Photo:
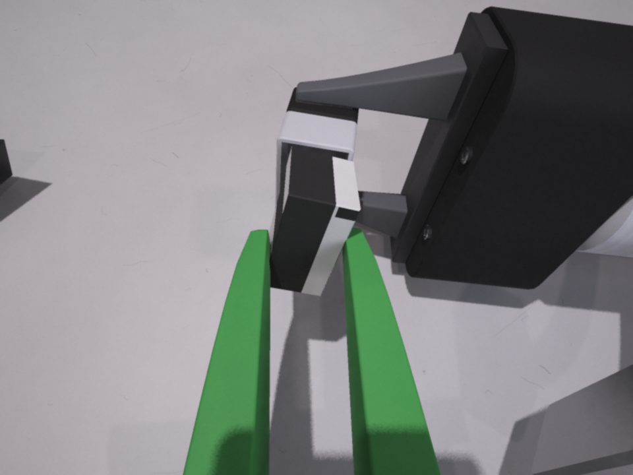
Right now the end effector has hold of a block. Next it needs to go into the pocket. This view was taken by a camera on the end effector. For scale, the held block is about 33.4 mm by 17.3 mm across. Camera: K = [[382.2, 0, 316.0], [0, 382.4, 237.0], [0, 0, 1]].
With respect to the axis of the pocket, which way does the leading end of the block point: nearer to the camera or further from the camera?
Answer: further
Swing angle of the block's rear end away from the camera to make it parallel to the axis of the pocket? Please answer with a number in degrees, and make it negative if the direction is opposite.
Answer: 8.3
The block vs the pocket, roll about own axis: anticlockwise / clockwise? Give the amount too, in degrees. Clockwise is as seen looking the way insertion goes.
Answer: clockwise, 9.5 deg
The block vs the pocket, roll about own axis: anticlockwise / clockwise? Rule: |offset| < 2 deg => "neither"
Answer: clockwise
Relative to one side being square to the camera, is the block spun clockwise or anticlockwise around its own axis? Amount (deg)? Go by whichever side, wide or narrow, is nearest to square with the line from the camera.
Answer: clockwise, 14.3 deg
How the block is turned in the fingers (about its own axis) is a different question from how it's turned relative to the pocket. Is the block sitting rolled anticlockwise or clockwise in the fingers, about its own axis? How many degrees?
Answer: clockwise, 15.6 deg
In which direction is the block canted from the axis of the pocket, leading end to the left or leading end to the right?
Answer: left
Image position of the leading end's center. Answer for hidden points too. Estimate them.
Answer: (307, 201)
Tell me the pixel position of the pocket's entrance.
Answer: (309, 193)
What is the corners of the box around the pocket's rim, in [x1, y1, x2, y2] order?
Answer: [278, 141, 349, 234]
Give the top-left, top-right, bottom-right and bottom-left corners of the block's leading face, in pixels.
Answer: (291, 146), (353, 161), (319, 245), (268, 235)
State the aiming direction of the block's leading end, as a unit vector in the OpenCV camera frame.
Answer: [-0.01, -0.68, 0.73]
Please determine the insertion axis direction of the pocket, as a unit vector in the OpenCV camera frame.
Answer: [0.13, -0.76, 0.64]
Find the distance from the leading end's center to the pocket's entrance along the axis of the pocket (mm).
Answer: 3.5 mm
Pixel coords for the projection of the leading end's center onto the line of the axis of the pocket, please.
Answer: (308, 201)
